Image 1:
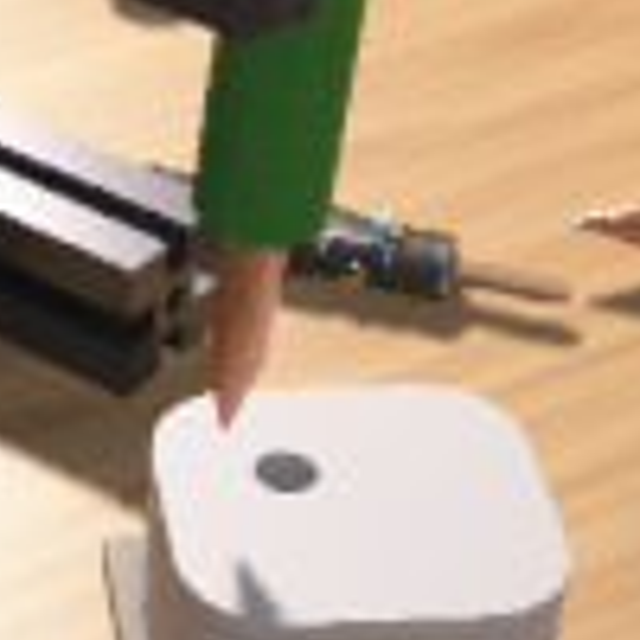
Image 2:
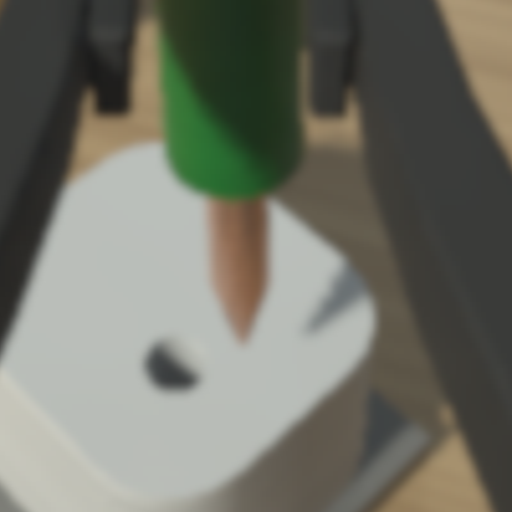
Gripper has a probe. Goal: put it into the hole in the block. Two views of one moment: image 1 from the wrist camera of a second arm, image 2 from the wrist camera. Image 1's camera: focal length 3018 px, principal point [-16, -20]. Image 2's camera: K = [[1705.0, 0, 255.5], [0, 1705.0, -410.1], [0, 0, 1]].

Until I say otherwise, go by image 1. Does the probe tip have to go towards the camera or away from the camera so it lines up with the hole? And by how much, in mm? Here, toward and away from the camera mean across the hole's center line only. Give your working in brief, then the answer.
Image 1: lower end at [224, 427], hole at [285, 472]
Image 2: lower end at [243, 342], hole at [176, 363]
Let g be the gap along the axis, d the offset away from image 1's camera, and s the offset to the right in image 1
s ≈ -5.2 mm
In image 1 it looks 3.0 mm out along the axis: 0.78 g + 0.62 d + 0.01 s = 3.0
In image 2 it looks 1.5 mm out along the axis: 0.59 g - 0.4 d + 0.7 s = 1.5
Solving: g = 6.5 mm, d = -3.3 mm
=> 3.3 mm away
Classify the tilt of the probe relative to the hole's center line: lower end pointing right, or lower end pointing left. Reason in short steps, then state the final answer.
Lower end at [224, 427]
30 mm back along its center line: [275, 109]
If it were straight, that would be at [249, 110]
The difference has a component of 25.8 px right
At about 13.39 px/mm, that's 25.8 / 13.39 = 1.9 mm
Its rear end leans asin(1.9 / 30) = 4° that way, so its lower end points left
=> Left
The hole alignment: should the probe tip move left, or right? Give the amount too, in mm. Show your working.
Lower end at [224, 427], hole at [285, 472]
Gap along the axis ≈ 6.4 mm
Pushed straight in, it lands at [219, 490]
Its miss has a component of 64.7 px left
Scale that way ≈ 12.35 px/mm
Offset = 64.7 / 12.35 = 5.2 mm
=> 5.2 mm right
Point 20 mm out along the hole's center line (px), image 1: [304, 271]
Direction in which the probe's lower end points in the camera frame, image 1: [-0.09, 0.87, 0.49]
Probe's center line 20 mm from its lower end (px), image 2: [235, 158]
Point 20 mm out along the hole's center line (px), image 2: [176, 198]
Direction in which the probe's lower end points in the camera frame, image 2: [0.02, 0.89, 0.45]
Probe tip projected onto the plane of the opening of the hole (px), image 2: [241, 393]
